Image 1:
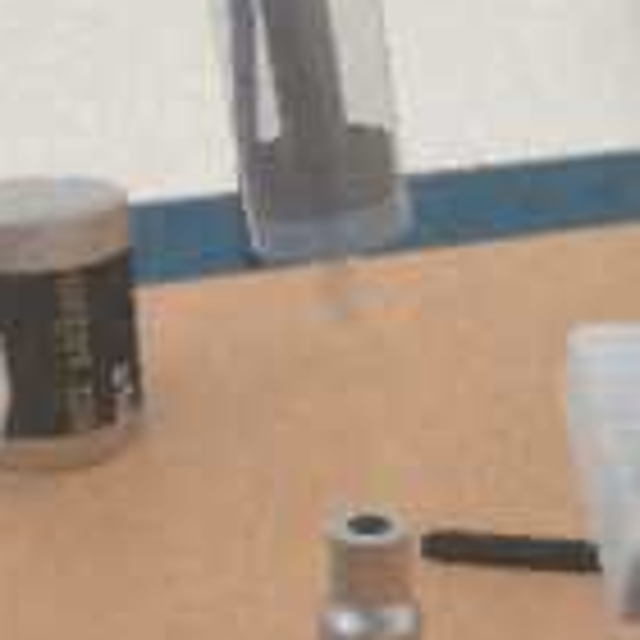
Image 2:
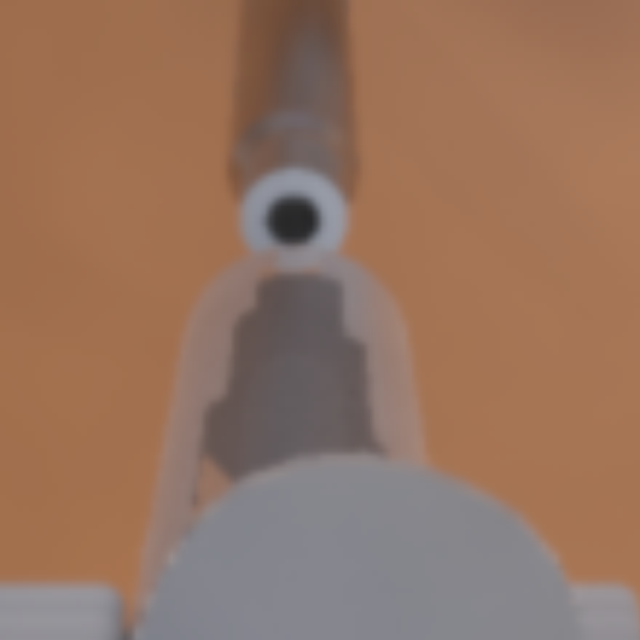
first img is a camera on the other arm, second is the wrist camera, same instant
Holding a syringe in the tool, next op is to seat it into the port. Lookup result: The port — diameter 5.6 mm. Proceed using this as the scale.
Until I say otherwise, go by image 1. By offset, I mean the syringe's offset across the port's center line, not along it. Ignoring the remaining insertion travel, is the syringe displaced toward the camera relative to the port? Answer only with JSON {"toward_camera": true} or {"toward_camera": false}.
{"toward_camera": true}

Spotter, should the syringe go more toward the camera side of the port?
No

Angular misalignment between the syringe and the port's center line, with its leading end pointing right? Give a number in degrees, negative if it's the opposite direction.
8

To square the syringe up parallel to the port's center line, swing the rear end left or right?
right

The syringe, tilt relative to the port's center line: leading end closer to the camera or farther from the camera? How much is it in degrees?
farther, 5 degrees

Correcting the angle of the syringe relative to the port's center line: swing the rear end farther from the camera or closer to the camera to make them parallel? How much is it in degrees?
farther, 5 degrees
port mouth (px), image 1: (369, 524)
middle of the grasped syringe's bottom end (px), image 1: (345, 321)
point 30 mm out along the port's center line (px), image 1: (368, 303)
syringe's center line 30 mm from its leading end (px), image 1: (305, 75)
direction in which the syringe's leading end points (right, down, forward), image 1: [0.17, 0.89, 0.41]
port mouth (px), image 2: (293, 220)
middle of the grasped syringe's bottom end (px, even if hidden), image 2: (296, 317)
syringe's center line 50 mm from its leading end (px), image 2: (293, 542)
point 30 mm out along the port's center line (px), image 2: (293, 357)
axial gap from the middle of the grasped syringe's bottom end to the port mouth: 28.1 mm
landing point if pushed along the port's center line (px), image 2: (296, 192)
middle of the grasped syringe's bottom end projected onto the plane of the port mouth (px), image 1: (348, 529)
